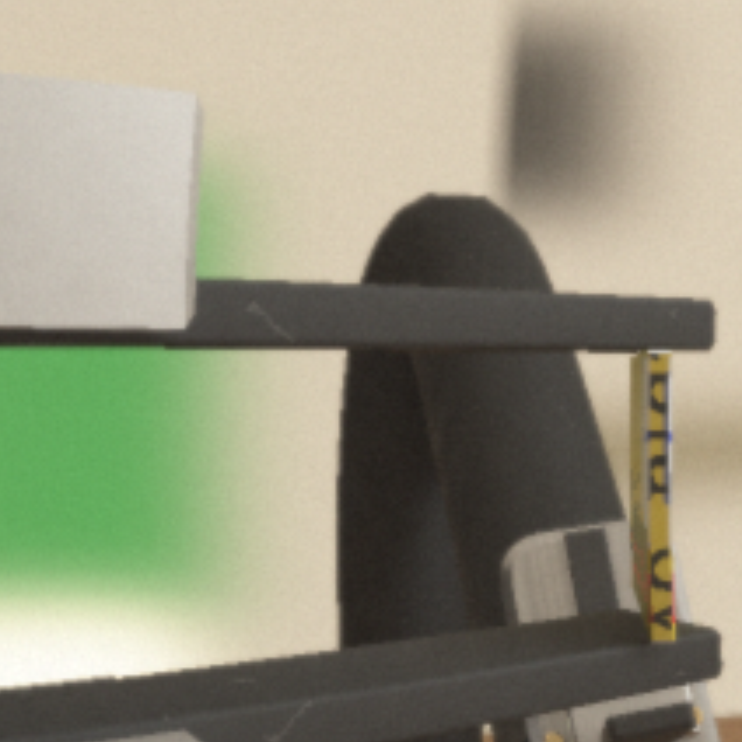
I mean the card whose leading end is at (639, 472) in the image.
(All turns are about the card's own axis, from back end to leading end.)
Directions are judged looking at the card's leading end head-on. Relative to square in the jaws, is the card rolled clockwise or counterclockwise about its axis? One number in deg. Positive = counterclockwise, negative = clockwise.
1
